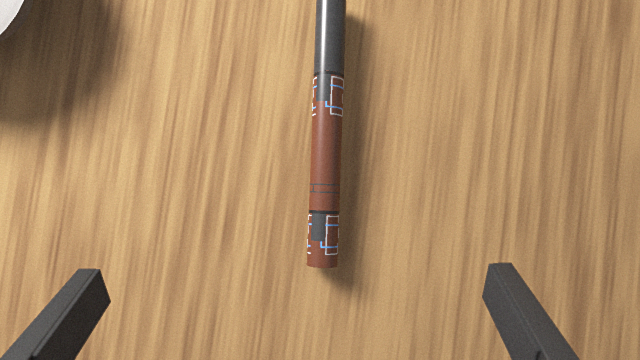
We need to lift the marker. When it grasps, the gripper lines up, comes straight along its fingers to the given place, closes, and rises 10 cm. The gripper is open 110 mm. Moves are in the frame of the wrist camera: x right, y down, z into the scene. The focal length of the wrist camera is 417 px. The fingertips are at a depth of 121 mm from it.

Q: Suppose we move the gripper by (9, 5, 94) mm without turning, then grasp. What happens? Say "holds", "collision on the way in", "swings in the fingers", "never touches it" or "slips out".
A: holds

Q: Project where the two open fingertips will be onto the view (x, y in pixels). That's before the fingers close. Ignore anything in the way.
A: (217, 249) and (429, 246)
